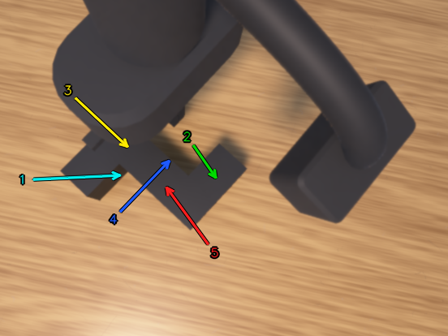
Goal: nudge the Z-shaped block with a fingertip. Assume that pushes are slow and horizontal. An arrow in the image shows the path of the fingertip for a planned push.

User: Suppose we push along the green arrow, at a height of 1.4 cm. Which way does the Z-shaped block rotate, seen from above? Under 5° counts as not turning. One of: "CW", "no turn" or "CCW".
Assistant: CW
